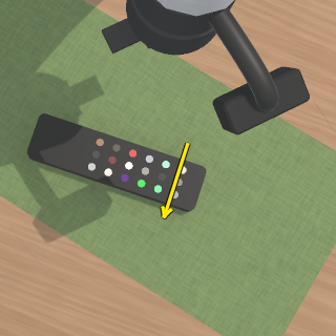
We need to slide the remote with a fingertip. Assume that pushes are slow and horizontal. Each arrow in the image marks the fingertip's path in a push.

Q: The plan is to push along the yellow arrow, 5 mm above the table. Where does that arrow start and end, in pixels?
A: From [187, 143] to [164, 216]

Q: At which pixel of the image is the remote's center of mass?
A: [115, 162]

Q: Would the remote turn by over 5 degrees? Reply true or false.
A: true
